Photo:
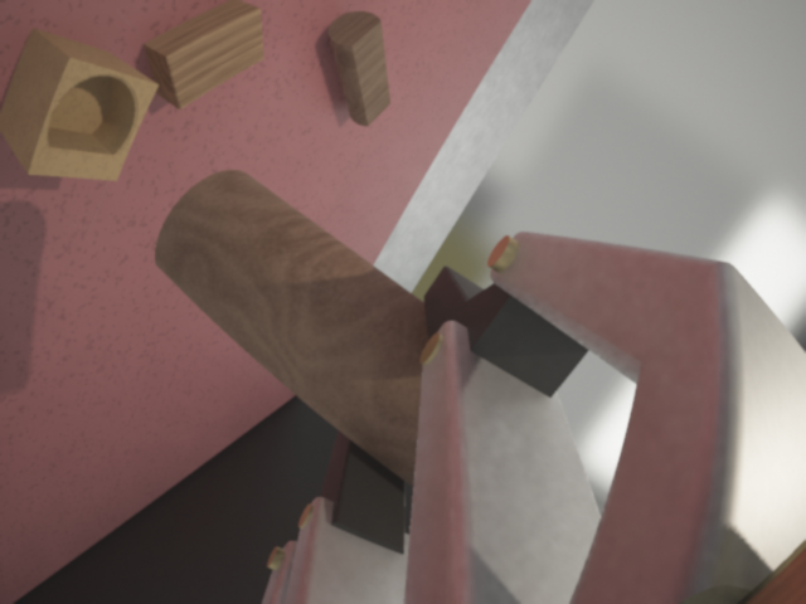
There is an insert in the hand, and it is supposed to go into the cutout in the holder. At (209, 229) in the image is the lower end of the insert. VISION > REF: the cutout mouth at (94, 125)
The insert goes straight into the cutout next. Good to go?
Yes. It's lined up and straight, so guide it straight in.

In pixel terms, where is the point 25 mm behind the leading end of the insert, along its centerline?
(276, 286)

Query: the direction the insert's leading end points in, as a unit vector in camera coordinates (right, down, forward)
[-0.80, -0.58, 0.16]

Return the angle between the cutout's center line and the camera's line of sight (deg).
35

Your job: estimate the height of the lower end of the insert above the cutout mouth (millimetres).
69.2

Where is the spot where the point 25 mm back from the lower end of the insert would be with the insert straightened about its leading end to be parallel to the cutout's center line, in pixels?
(276, 286)

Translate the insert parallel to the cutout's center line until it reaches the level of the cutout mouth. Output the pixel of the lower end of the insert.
(94, 125)
